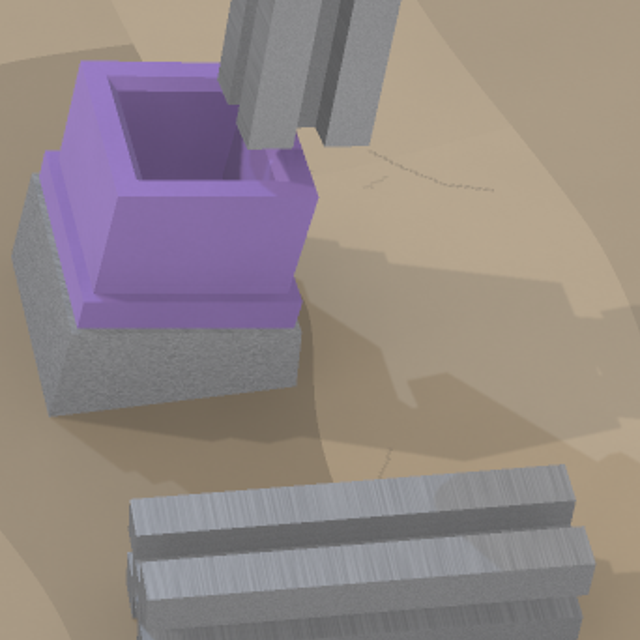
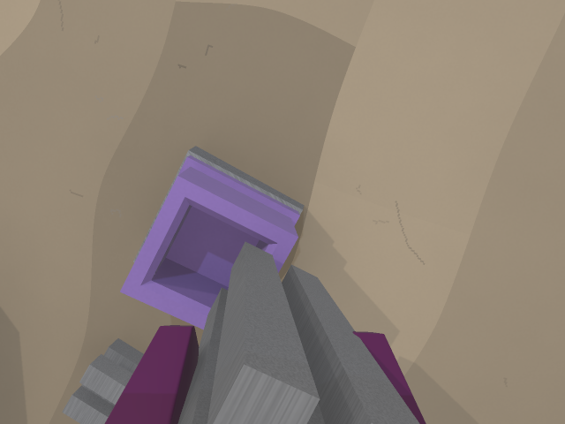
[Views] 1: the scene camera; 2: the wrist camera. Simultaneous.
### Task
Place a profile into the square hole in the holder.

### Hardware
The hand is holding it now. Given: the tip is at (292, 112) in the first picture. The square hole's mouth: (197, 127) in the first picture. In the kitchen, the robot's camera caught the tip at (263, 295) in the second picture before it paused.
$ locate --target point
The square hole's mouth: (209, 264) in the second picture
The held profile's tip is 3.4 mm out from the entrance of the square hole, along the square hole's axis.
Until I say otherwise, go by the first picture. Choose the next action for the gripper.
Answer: Swing the profile's tail end 5° right and 5° towards the camera, pivoting on its tip. Shift the profile 13.9 mm left and 5.8 mm towards the camera. Then push it straight in.
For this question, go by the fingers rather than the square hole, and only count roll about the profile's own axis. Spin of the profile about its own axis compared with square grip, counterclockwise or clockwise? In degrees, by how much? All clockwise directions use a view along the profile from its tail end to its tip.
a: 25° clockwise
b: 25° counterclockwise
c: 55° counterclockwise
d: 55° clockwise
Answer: a
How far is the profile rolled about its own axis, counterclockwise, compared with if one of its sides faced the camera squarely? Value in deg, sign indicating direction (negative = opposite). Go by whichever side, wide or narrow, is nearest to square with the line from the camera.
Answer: 21
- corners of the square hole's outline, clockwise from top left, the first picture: (119, 82), (248, 84), (278, 173), (144, 172)
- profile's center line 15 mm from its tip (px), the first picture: (308, 31)
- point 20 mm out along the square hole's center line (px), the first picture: (224, 28)
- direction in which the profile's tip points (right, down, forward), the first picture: [-0.07, 0.74, 0.67]
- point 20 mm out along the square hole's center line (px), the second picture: (199, 297)
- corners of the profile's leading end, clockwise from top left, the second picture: (245, 241), (317, 277), (280, 348), (208, 314)
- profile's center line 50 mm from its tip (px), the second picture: (278, 404)
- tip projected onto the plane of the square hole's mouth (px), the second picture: (262, 290)
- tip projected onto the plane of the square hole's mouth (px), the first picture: (287, 128)
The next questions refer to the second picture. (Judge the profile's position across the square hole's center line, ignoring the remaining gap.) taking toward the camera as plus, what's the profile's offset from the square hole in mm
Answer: -5.5 mm
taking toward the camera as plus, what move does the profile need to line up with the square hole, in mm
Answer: +5.5 mm
